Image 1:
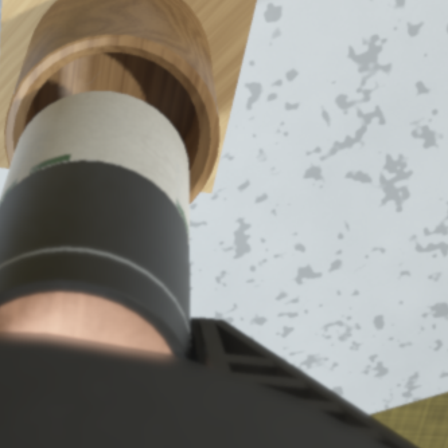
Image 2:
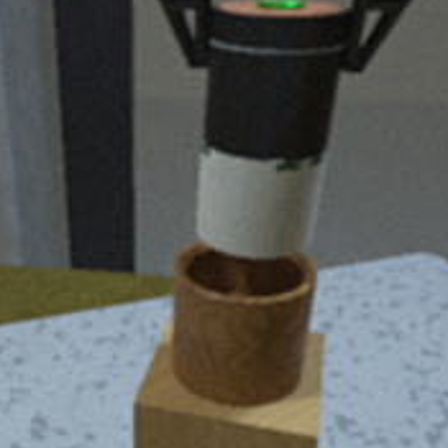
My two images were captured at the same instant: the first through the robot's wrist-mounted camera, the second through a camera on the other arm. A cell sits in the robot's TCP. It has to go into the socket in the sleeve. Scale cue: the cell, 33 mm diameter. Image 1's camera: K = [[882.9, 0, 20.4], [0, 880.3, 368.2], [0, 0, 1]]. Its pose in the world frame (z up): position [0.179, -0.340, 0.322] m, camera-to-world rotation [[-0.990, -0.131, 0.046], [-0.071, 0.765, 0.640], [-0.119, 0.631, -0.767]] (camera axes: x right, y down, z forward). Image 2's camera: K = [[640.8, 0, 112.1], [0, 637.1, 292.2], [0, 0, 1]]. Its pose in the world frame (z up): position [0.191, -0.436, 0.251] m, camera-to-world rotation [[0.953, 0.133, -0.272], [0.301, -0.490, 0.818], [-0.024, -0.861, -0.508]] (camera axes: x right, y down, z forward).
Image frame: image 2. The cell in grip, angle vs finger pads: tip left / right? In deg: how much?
1 deg left
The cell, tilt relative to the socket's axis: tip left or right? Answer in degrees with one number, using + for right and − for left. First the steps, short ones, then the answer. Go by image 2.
Tip at [253, 233]
50 mm back along its center line: [274, 54]
If it were straight, that would be at [270, 54]
The difference has a component of 4.3 px right
At about 4.07 px/mm, that's 4.3 / 4.07 = 1.1 mm
Its tail end leans asin(1.1 / 50) = 1° that way, so its tip points left
Answer: -1
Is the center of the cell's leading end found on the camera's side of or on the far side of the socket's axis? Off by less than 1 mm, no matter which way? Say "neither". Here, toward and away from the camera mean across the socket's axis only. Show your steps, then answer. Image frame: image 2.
Image 2: tip at [253, 233], socket at [244, 265]
Image 1: tip at [99, 175], socket at [110, 143]
Let g be the gap along the axis, d the offset away from image 2's camera, and s the offset to the right in image 2
s ≈ 1.5 mm
In image 2 it looks 9.5 mm out along the axis: 0.89 g + 0.47 d = 9.5
In image 1 it looks 5.8 mm out along the axis: 0.42 g + 0.91 d + 0.03 s = 5.8
Solving: g = 9.7 mm, d = 1.8 mm
Answer: far side
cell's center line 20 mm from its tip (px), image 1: [91, 229]
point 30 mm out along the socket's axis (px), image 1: [103, 220]
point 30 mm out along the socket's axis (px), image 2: [253, 168]
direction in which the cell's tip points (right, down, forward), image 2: [0.00, 0.86, 0.51]
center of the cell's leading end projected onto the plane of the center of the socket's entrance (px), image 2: [250, 262]
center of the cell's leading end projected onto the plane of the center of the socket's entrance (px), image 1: [102, 152]
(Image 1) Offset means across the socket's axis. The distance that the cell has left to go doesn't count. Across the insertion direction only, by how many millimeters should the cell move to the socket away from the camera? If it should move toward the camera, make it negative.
-1.9 mm
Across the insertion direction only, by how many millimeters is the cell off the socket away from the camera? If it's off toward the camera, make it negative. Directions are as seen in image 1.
+1.9 mm
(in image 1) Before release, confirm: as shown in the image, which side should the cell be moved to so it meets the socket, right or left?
Right
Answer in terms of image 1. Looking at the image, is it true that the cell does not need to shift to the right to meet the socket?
No
